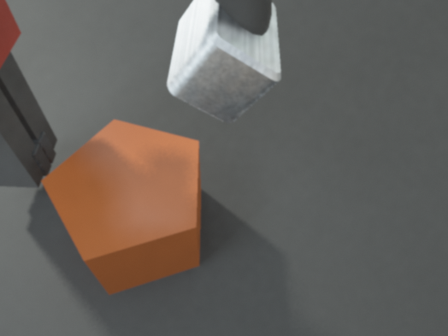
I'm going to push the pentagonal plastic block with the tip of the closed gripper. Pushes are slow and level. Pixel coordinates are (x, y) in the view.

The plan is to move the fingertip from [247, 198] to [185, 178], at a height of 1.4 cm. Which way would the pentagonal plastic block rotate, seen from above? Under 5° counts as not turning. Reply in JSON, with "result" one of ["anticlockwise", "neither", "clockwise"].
{"result": "anticlockwise"}

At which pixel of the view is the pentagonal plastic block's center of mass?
[135, 204]

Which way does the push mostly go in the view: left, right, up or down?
left
